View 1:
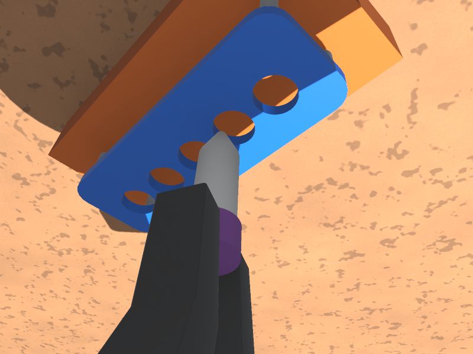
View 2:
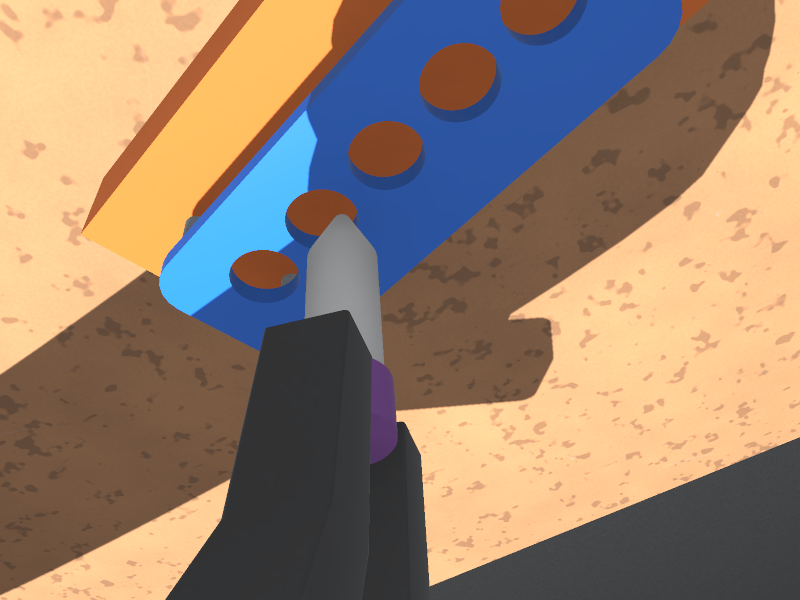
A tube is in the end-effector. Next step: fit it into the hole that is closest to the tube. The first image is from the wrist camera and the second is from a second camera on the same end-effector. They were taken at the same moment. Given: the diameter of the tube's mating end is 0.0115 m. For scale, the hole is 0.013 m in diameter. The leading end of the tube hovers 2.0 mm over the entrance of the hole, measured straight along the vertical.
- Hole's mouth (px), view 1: (233, 128)
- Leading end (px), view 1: (221, 135)
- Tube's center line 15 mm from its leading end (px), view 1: (218, 167)
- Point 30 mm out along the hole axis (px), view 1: (224, 204)
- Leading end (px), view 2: (342, 220)
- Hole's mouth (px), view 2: (322, 220)
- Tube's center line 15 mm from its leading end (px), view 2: (342, 280)
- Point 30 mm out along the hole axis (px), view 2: (325, 341)
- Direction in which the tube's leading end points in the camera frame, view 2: [-0.07, -0.71, 0.70]
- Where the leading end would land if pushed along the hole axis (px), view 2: (341, 214)
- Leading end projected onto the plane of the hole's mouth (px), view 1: (221, 130)
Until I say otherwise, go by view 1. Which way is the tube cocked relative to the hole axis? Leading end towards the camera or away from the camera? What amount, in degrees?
3° away
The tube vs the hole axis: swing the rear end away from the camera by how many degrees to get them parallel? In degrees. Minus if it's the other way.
3
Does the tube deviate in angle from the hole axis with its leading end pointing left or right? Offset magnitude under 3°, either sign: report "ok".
ok
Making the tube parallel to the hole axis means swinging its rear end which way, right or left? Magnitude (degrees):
2° left
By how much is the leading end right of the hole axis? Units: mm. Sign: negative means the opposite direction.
-3.3
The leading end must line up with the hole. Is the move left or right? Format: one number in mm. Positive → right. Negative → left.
3.3
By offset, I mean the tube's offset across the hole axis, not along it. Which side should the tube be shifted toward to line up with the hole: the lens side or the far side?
the lens side
